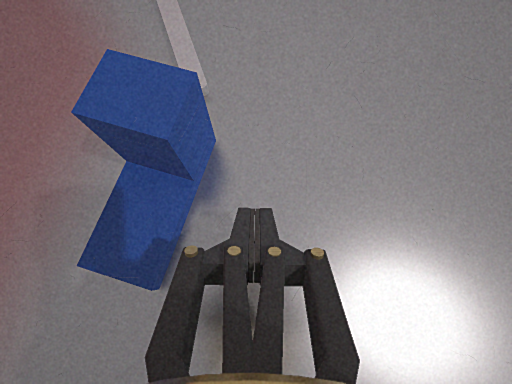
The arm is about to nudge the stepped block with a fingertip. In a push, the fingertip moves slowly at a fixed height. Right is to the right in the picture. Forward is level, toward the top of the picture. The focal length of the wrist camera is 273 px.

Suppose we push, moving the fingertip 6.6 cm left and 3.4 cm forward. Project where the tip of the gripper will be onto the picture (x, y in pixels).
(124, 151)

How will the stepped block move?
It slides along with almost no turn.
